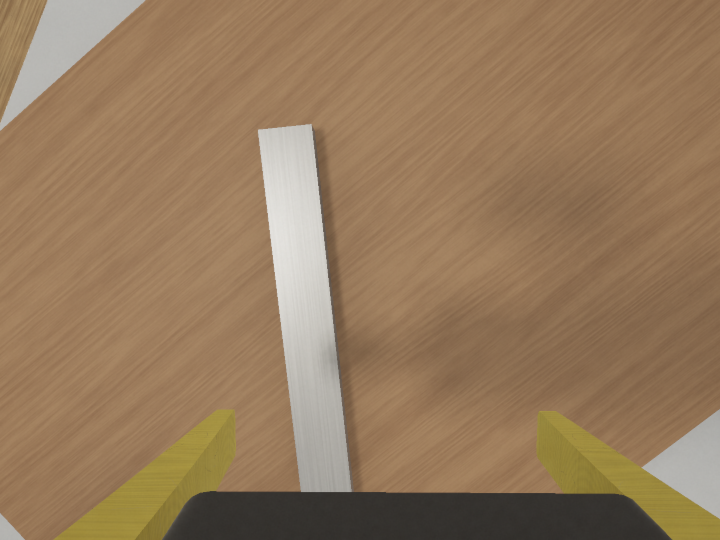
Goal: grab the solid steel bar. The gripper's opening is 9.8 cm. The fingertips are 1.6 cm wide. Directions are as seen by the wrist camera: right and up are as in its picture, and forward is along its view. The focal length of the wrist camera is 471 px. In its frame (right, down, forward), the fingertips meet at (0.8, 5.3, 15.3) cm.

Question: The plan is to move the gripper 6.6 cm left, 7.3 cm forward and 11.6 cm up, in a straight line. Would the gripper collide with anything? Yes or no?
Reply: No

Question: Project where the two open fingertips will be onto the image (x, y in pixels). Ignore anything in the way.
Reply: (138, 138) and (342, 138)
